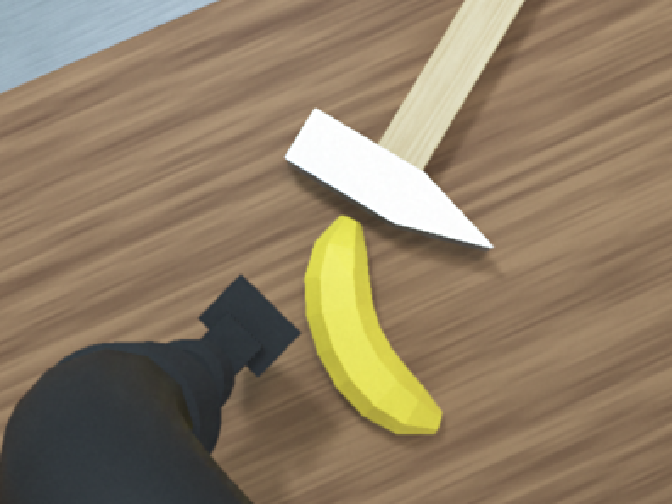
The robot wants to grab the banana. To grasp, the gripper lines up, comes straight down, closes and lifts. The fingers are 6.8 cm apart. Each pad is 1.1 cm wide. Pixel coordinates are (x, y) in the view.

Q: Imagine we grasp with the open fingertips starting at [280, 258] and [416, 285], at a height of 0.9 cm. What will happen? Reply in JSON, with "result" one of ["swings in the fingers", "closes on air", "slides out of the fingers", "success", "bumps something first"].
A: {"result": "success"}
